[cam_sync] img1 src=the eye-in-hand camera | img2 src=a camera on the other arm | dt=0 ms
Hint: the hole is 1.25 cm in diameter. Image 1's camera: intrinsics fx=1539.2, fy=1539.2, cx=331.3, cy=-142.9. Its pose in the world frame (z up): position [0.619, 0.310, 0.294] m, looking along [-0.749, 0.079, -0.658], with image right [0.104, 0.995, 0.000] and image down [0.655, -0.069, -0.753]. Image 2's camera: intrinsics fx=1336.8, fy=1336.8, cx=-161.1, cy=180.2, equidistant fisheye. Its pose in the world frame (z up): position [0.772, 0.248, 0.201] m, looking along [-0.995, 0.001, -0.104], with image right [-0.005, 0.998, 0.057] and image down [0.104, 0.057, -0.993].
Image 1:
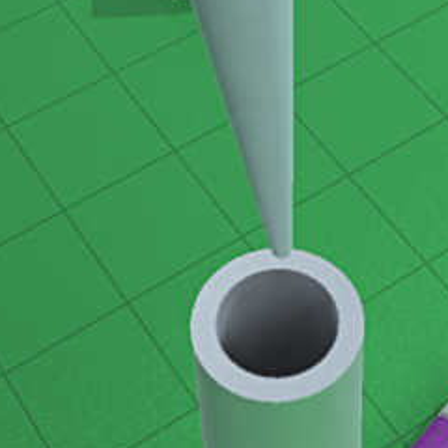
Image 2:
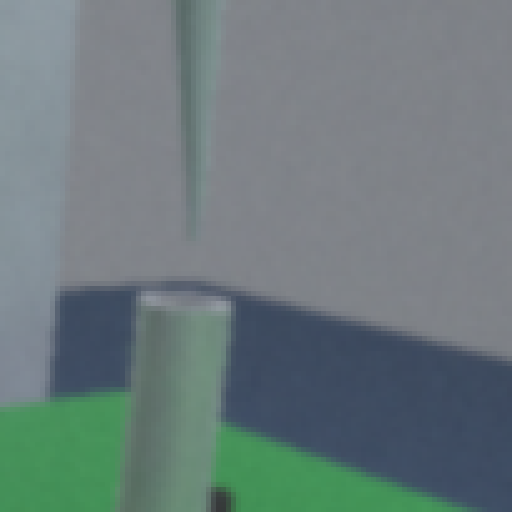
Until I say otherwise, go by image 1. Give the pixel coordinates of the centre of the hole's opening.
(277, 321)

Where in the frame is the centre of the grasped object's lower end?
(281, 249)

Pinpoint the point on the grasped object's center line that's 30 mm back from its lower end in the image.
(250, 46)

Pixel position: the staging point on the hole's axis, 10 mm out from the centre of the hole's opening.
(275, 264)

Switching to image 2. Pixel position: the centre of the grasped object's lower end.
(193, 240)

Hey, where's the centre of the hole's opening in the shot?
(184, 301)

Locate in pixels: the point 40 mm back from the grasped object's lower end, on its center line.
(197, 23)

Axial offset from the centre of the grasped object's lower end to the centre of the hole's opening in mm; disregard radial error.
12 mm

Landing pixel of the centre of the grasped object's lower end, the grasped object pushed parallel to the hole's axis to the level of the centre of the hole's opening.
(188, 300)

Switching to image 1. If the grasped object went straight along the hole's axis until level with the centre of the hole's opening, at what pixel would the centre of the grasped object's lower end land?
(284, 316)

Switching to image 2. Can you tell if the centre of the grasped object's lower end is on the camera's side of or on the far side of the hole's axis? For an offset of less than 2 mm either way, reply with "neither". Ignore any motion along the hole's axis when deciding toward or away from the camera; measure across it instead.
neither

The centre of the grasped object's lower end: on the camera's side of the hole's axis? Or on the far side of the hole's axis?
Far side

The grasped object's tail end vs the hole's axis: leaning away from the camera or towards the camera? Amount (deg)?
Towards, 2.1°

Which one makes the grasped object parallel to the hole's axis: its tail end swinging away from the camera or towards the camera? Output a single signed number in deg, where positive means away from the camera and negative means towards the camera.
2.1

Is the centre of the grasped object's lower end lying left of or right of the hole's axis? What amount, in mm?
Right, 1 mm

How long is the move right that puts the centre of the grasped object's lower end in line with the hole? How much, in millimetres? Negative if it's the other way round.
-1
